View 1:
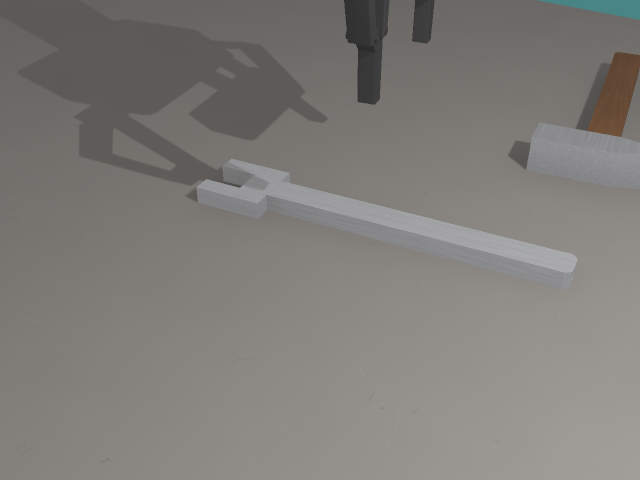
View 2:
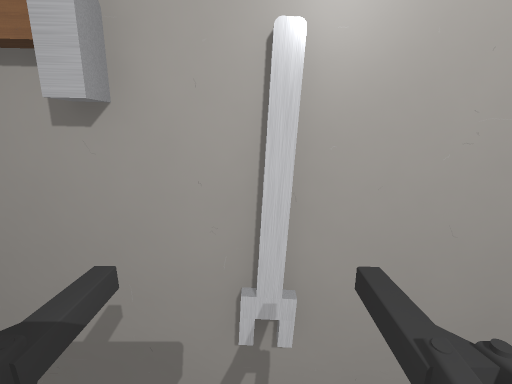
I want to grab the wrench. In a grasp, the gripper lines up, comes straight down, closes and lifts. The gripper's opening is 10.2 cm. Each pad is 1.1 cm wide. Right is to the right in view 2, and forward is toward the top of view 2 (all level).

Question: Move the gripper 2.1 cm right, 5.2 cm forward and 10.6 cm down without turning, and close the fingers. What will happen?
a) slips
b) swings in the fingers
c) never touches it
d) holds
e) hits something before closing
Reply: b

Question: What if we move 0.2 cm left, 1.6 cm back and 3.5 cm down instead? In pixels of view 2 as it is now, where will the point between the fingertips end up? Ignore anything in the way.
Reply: (238, 267)

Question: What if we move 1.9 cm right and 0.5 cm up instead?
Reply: (282, 285)

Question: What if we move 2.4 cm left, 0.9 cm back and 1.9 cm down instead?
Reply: (193, 272)

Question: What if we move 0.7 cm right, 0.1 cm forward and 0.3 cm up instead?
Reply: (251, 278)

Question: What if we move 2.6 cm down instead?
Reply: (240, 250)

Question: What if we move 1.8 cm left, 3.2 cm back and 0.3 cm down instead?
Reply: (200, 334)

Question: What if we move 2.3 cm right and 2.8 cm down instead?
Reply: (283, 248)
